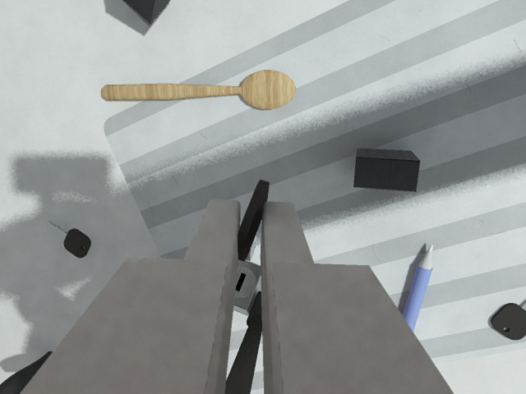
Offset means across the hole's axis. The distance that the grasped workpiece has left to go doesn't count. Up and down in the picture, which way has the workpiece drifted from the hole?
Up
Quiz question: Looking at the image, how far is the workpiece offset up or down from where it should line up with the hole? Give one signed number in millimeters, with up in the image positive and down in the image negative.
+9.9 mm
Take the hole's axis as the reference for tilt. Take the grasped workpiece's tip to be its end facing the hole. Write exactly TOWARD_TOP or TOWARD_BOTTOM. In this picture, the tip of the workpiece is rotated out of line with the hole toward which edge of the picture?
TOWARD_BOTTOM
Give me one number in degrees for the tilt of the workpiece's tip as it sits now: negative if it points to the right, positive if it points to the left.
+3°
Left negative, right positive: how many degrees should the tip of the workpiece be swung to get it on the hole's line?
3°
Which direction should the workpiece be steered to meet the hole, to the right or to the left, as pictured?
It should be steered to the left.
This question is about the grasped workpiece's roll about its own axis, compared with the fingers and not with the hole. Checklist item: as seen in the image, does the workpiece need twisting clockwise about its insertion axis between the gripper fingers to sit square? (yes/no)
No
